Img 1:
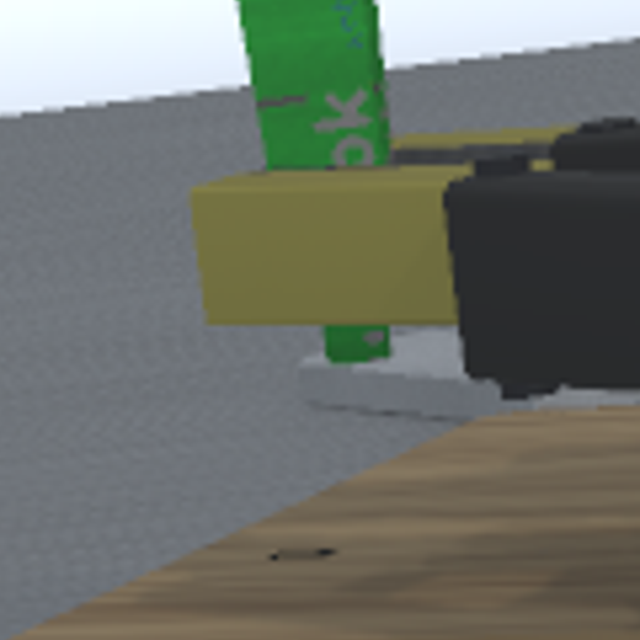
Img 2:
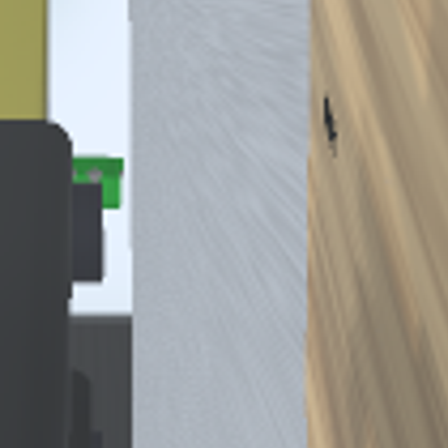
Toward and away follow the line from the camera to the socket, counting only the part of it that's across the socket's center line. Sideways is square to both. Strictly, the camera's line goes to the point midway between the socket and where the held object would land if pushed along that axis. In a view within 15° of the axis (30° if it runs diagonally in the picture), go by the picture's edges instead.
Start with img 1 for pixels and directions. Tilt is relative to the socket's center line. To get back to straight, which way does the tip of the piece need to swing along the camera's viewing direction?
Away from the camera
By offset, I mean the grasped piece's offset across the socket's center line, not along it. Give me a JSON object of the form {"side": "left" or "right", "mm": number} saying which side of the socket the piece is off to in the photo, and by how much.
{"side": "right", "mm": 7}
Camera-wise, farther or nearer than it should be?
Nearer
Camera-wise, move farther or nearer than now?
Farther
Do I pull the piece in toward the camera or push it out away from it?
Push it out away from the camera, 3 mm.
